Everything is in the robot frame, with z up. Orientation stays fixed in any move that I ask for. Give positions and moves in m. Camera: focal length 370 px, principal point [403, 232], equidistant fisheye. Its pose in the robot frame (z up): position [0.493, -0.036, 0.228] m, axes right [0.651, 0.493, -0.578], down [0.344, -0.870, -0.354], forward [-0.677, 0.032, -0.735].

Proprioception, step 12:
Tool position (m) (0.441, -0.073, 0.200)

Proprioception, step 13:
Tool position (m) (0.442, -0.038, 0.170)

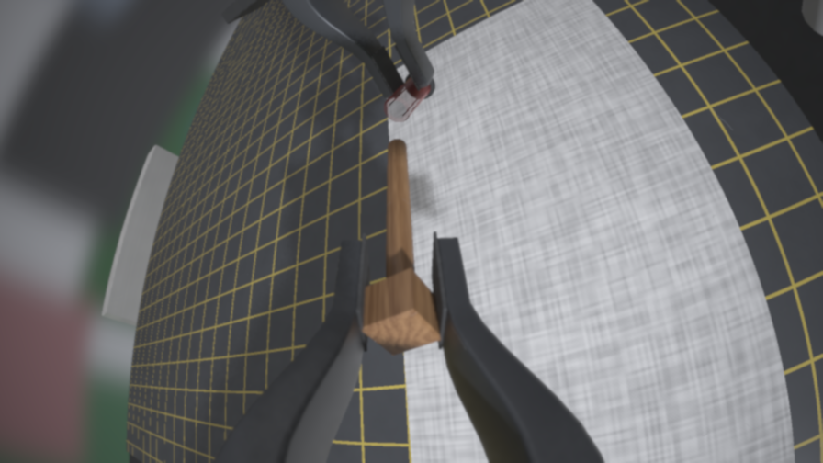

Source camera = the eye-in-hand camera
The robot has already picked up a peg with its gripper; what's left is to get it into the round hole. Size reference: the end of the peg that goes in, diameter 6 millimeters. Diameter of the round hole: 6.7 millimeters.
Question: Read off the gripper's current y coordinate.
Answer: -0.038
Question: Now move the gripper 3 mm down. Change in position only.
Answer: (0.000, 0.000, -0.003)
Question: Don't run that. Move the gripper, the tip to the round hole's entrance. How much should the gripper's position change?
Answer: (-0.013, 0.014, -0.002)
